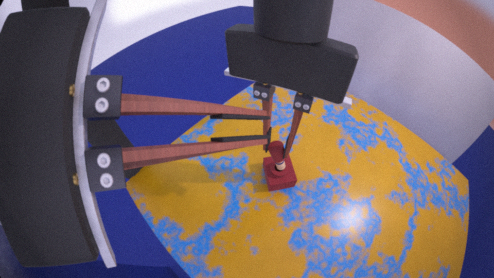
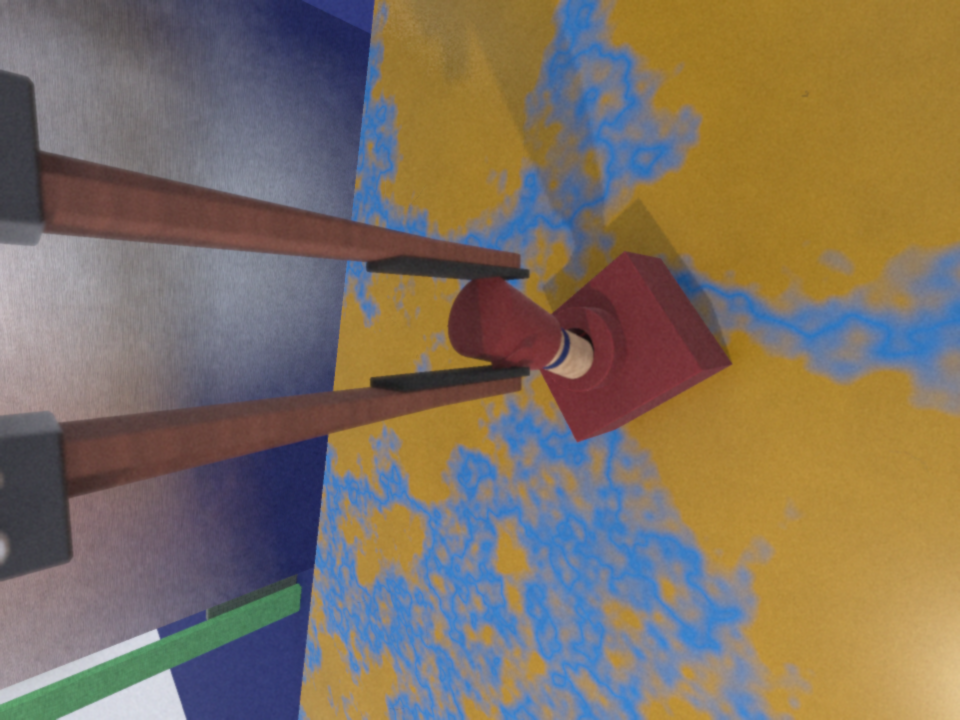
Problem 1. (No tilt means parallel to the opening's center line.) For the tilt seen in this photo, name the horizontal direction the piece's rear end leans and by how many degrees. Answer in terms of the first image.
Left, 17°

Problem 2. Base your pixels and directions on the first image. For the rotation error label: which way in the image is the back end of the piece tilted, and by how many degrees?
Left, 17°

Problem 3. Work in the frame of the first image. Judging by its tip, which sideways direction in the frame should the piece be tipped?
Left

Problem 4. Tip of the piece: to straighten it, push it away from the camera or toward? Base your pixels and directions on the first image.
Away

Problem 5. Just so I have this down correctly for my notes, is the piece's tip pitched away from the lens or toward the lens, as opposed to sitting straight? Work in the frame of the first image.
Toward

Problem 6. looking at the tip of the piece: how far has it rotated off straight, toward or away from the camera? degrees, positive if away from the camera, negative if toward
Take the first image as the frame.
-3°

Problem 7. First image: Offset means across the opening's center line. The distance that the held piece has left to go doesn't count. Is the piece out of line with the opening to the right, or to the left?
right

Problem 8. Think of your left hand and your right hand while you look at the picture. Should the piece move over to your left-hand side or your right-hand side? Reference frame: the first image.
It should move over to the left-hand side.

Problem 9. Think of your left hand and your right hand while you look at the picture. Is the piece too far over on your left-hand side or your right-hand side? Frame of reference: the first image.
It's too far over on the right-hand side.

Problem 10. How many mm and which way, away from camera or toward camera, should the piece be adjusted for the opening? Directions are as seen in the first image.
1 mm toward the camera.

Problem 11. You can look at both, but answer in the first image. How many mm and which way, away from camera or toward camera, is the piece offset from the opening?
1 mm away from the camera.
